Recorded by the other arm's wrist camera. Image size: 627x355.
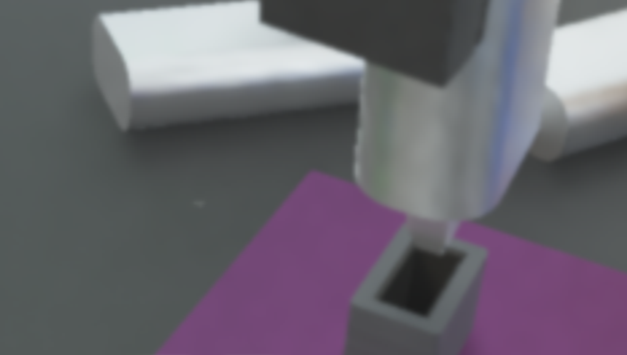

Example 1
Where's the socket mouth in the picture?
(421,275)
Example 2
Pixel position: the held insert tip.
(440,231)
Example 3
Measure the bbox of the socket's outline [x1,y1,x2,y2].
[377, 238, 462, 315]
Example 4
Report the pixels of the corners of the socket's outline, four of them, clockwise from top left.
(417,238), (462,253), (425,315), (377,298)
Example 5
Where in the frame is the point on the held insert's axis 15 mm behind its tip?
(456,99)
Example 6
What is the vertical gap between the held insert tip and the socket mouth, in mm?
4.1 mm
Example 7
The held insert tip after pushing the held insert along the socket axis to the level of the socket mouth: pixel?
(434,266)
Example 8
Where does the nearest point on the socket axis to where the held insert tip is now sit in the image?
(427,240)
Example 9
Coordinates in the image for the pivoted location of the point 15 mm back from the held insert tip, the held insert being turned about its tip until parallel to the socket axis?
(464,96)
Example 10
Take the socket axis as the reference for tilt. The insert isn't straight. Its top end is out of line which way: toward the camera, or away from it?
toward
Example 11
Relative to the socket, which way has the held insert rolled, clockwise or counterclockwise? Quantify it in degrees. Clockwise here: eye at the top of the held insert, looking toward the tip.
0°
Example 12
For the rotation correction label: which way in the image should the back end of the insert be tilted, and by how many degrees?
Right, 3°
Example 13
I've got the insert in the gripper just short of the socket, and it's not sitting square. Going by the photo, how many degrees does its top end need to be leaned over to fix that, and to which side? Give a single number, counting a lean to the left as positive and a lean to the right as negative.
-3°
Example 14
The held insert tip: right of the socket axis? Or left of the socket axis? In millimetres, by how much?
right, 1.0 mm
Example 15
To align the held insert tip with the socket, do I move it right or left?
left
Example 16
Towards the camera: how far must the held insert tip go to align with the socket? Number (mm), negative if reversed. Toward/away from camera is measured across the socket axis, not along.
1.8
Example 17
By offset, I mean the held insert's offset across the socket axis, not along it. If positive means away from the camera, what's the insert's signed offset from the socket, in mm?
+1.8 mm
